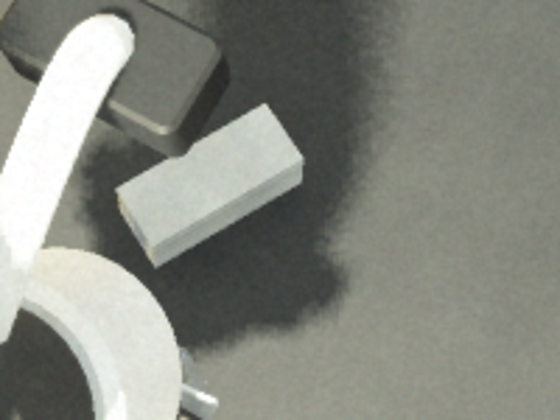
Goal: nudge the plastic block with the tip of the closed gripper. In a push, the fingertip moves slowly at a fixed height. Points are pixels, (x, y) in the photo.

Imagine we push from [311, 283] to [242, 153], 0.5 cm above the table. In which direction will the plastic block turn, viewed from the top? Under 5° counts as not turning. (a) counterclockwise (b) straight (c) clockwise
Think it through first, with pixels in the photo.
In the photo, it goes mostly up.
The center of mass is at [210, 185]. Projected to the push's height, it's at [210, 191].
The push's line passes right of the center of mass.
Pushing up, right of the center of mass, turns it counterclockwise.
Answer: a
